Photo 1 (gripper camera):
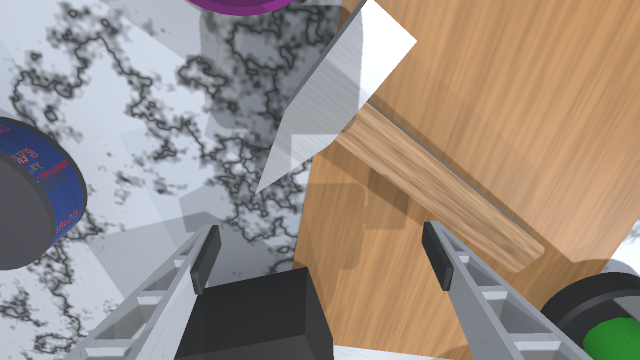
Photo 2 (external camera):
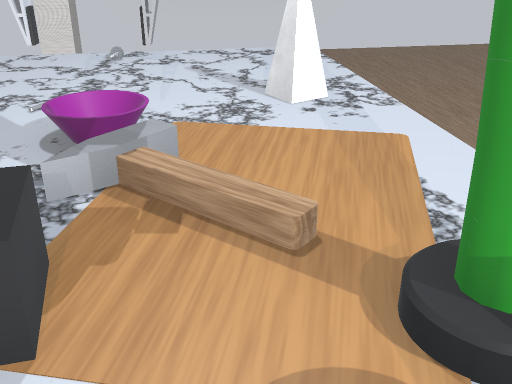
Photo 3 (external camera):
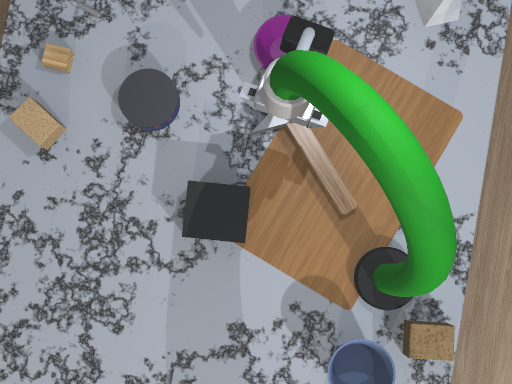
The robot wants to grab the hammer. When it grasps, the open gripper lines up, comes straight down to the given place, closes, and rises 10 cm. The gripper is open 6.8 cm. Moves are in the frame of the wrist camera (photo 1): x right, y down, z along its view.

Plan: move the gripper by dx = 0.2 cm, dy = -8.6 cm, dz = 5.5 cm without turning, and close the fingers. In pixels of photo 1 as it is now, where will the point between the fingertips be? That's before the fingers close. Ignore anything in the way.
[325, 43]

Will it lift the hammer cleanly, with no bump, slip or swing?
No

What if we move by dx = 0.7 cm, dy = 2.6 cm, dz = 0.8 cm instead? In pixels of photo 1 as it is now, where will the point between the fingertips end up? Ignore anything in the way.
[340, 301]

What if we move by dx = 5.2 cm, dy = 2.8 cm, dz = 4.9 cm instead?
[430, 276]

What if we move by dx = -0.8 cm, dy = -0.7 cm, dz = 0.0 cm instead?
[296, 212]

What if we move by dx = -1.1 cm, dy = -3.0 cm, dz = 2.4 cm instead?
[294, 150]

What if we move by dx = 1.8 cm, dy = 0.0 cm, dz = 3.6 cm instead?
[360, 220]

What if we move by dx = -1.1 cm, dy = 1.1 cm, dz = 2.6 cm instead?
[295, 250]

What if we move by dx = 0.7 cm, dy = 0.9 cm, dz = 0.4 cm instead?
[341, 257]

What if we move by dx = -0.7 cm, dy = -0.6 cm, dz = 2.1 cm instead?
[303, 210]
